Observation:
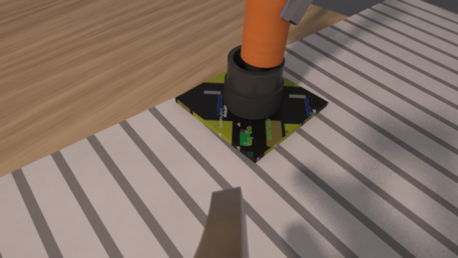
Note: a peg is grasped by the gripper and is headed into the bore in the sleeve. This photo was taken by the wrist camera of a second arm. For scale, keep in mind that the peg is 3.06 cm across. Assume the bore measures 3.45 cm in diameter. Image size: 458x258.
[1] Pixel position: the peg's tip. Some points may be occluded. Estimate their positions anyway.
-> (261, 55)
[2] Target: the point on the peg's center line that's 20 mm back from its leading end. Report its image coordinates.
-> (265, 29)
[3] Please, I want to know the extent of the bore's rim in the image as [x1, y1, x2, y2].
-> [233, 45, 279, 72]
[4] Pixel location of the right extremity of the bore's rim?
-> (279, 60)
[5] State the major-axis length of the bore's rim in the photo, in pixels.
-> 47
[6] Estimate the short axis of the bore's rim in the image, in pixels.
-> 26
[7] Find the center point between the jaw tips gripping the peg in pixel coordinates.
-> (265, 10)
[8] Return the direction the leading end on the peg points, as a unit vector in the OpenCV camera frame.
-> [-0.06, 0.72, 0.69]
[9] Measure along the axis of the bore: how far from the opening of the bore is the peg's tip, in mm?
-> 5.2 mm
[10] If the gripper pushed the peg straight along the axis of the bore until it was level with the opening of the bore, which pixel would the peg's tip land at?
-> (261, 62)
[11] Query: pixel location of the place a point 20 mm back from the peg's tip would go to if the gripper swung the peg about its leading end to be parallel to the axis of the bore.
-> (264, 30)
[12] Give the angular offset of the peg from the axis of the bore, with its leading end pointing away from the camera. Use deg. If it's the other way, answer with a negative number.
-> -2
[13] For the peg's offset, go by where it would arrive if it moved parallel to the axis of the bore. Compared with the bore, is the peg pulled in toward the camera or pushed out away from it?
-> Pulled in
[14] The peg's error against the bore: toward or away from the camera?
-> Toward
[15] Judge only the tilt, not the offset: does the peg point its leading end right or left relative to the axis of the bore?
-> Left
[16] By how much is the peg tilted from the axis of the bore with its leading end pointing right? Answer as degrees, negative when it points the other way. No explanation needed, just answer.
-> -2
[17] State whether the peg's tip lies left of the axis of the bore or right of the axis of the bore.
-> Right
